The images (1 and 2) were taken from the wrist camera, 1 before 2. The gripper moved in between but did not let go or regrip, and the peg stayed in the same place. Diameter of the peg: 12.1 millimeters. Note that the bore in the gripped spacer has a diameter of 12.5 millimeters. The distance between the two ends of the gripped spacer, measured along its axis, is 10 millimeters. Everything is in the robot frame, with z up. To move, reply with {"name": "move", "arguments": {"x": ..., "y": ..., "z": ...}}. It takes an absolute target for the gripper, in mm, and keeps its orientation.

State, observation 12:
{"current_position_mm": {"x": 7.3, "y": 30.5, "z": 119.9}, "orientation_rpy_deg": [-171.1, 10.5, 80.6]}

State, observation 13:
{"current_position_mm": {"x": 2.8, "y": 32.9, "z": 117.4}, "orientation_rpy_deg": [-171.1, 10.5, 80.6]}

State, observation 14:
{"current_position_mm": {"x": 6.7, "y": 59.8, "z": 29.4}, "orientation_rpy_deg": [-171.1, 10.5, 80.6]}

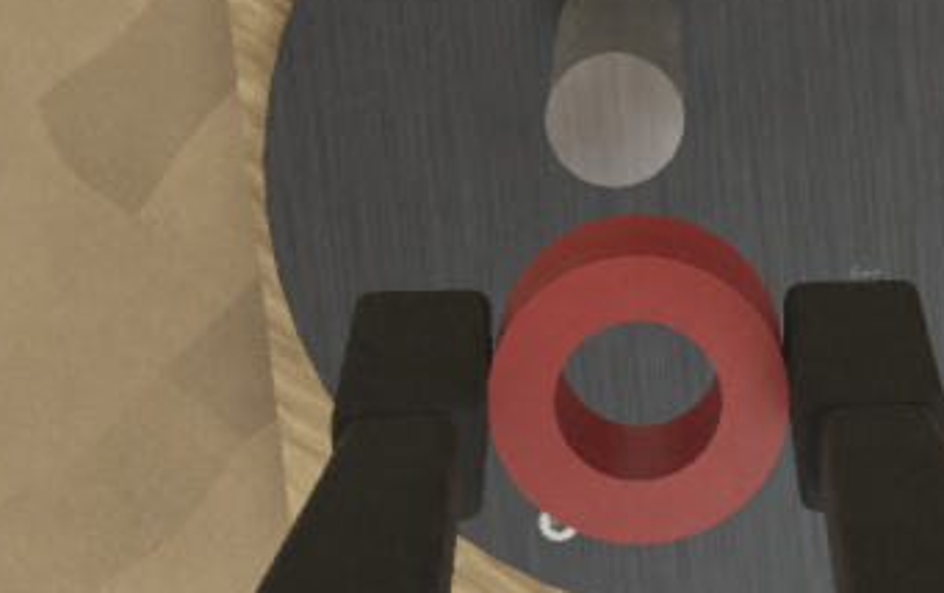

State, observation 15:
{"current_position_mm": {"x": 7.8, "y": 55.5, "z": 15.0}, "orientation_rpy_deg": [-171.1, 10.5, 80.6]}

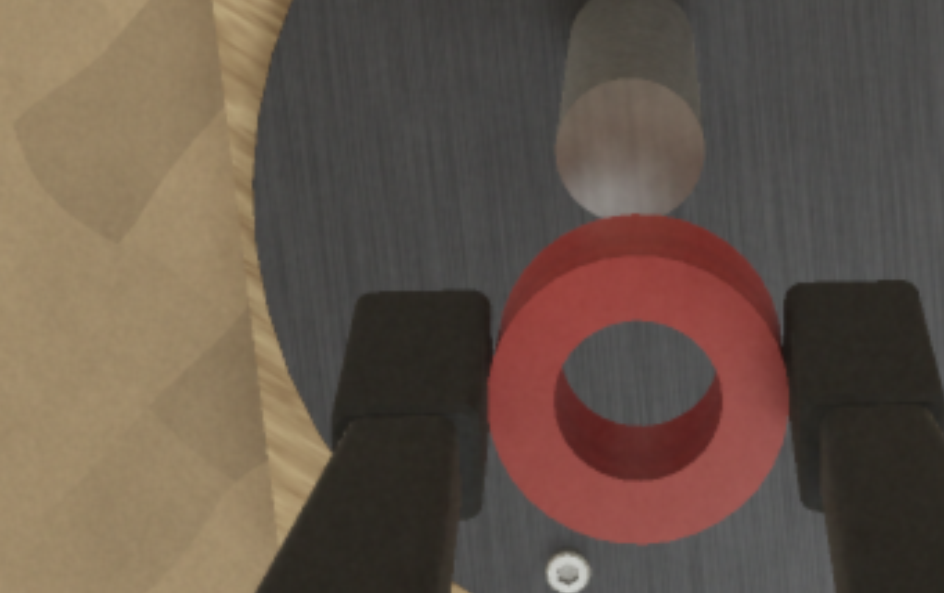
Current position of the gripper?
{"x": 7.8, "y": 55.5, "z": 15.0}

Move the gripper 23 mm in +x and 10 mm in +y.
{"name": "move", "arguments": {"x": 30.8, "y": 65.5, "z": 15.0}}

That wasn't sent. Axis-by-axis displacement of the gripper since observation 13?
{"x": 5.0, "y": 22.6, "z": -102.4}

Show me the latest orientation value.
[-171.1, 10.5, 80.6]
